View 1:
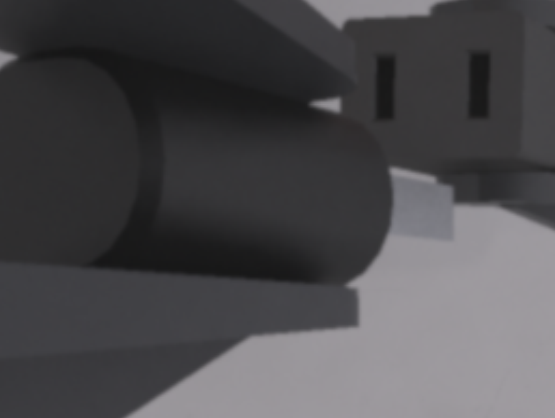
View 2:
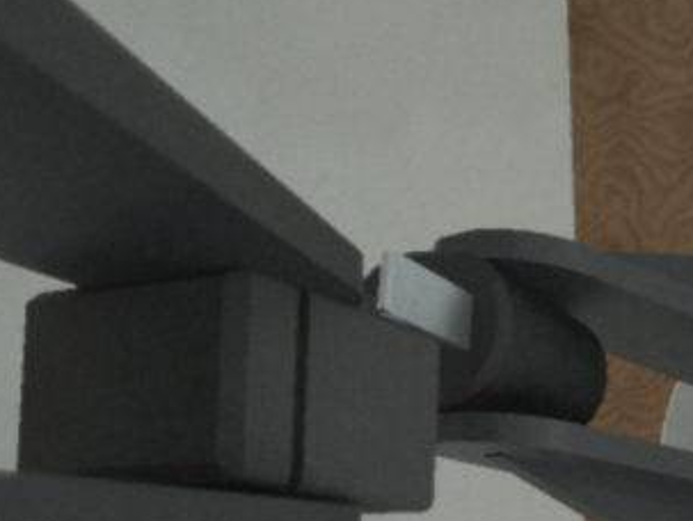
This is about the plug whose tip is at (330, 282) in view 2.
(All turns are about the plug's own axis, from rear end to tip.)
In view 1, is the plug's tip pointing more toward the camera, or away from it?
Away
